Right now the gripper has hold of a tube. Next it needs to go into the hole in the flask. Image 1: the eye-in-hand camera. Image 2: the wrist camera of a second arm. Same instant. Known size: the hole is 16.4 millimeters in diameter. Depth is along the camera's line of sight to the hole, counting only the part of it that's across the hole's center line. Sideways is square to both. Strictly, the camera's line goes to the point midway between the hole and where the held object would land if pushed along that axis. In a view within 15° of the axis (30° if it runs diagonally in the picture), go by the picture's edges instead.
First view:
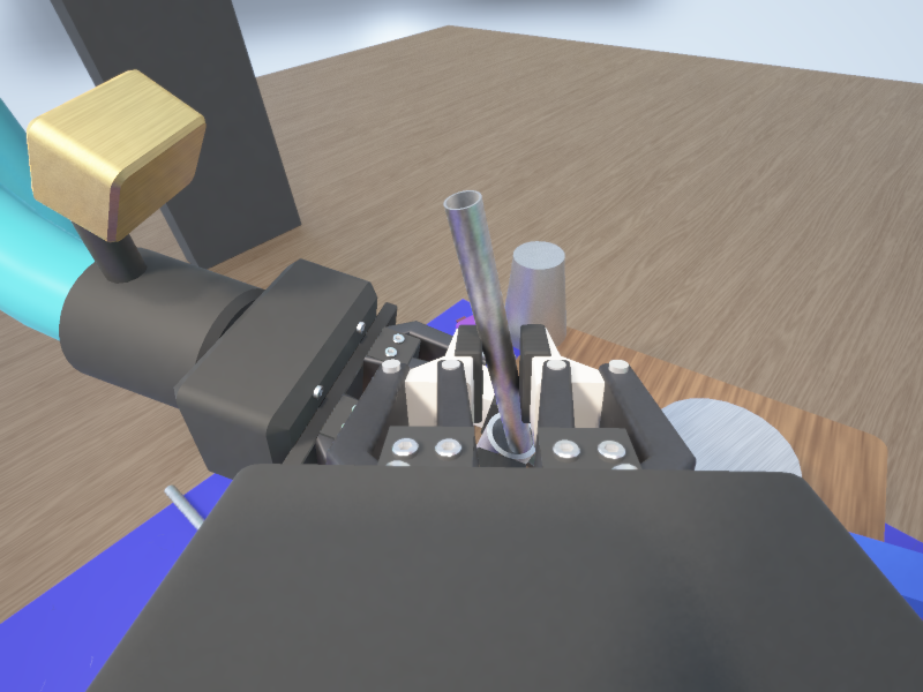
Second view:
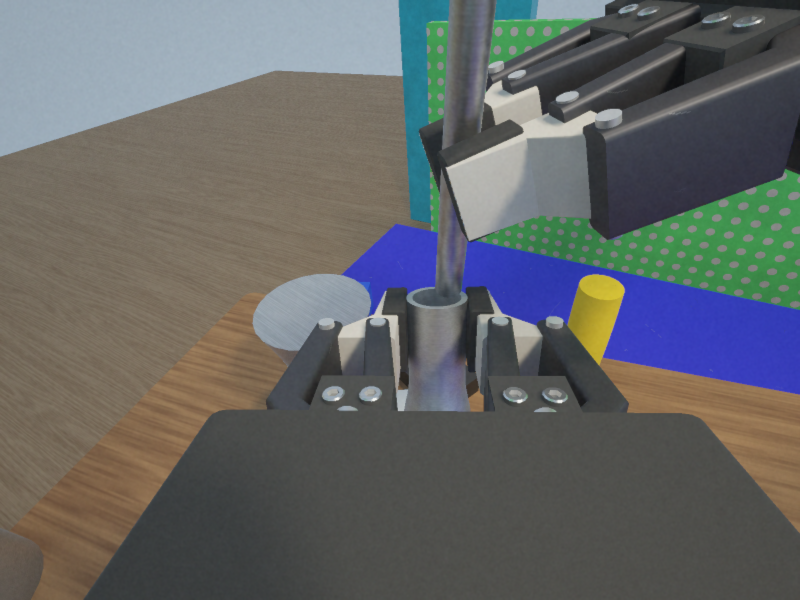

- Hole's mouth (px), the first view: [513, 434]
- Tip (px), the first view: [520, 443]
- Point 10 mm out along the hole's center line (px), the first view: [521, 420]
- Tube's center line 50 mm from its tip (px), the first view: [497, 345]
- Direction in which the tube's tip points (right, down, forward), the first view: [0.22, 0.71, 0.67]
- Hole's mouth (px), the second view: [436, 297]
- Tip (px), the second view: [448, 288]
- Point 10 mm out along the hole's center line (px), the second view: [436, 268]
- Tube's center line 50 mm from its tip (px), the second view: [460, 149]
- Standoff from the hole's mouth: 2 mm
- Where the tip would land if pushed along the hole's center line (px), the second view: [448, 293]
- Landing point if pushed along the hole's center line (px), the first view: [518, 446]
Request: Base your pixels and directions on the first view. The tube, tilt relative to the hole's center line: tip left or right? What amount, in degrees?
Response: Right, 25°
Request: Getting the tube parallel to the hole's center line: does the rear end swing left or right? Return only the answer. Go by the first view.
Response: Right
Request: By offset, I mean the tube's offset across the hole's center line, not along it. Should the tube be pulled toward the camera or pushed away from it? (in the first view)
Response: pushed
